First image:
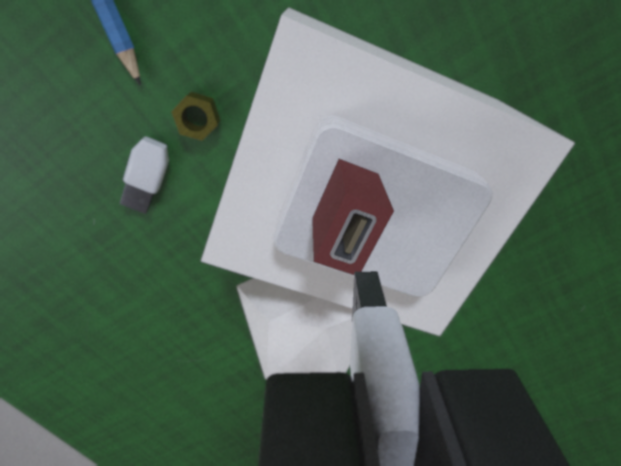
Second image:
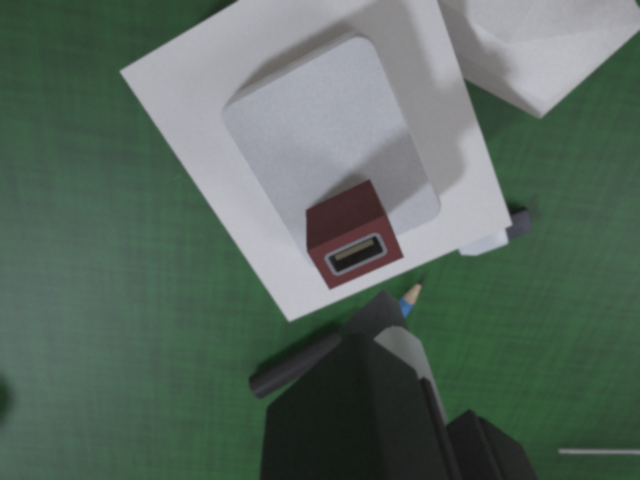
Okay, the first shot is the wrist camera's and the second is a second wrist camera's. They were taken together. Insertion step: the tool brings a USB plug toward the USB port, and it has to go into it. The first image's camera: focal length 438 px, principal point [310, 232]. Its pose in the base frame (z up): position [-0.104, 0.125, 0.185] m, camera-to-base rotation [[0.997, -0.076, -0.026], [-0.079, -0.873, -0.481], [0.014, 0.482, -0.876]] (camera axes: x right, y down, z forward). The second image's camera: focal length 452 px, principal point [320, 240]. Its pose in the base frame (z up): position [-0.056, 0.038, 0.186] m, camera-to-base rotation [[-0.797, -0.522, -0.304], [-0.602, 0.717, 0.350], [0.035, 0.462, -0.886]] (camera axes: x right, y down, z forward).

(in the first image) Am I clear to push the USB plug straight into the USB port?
Not yet. Turn the USB plug 22 deg clockwise, as seen from its tail end. Then slide it straight in.

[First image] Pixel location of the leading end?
[364, 296]

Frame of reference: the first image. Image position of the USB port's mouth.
[352, 237]

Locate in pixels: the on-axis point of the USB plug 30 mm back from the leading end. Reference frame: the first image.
[391, 433]

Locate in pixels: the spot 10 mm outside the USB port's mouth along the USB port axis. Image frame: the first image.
[357, 259]

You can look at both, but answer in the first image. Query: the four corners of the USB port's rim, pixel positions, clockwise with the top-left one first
[354, 212], [373, 219], [351, 261], [332, 254]

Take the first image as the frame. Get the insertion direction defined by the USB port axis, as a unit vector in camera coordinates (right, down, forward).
[-0.01, -0.48, 0.88]

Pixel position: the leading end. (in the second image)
[368, 314]

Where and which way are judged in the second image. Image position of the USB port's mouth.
[355, 254]

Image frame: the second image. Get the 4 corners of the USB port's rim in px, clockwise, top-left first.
[327, 257], [375, 235], [384, 251], [336, 273]

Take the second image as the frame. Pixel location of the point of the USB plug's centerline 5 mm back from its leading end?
[372, 331]

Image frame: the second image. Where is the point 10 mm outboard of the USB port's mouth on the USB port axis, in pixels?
[360, 277]

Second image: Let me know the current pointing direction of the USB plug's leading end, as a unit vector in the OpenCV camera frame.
[-0.04, -0.46, 0.89]

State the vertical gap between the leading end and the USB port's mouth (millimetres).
23 mm

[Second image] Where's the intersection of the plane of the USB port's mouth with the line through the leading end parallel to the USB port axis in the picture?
[355, 254]

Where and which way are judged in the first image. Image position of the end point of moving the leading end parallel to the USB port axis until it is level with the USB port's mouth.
[352, 237]
